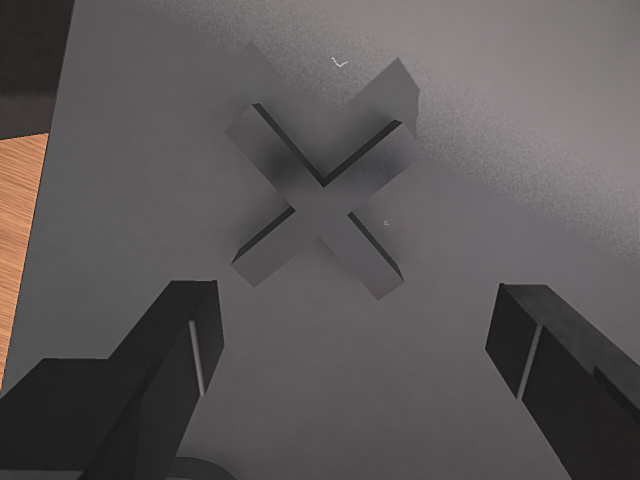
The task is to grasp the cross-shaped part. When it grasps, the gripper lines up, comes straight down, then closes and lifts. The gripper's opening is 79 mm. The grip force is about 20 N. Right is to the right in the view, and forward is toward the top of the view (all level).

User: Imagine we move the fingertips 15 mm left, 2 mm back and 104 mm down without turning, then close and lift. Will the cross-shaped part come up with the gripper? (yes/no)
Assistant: yes

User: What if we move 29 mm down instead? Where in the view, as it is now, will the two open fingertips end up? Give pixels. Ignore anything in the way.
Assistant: (242, 268) and (457, 271)

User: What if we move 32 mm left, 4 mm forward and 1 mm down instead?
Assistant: (111, 299) and (382, 303)

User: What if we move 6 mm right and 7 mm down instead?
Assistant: (244, 301) and (500, 304)

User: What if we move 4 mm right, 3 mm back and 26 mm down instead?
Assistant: (253, 279) and (471, 281)

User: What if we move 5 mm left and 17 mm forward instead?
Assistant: (195, 261) and (482, 264)

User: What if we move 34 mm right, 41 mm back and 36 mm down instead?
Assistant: (331, 348) and (517, 350)

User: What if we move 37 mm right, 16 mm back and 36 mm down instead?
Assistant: (340, 297) and (537, 300)

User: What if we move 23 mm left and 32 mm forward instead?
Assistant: (120, 207) and (425, 210)
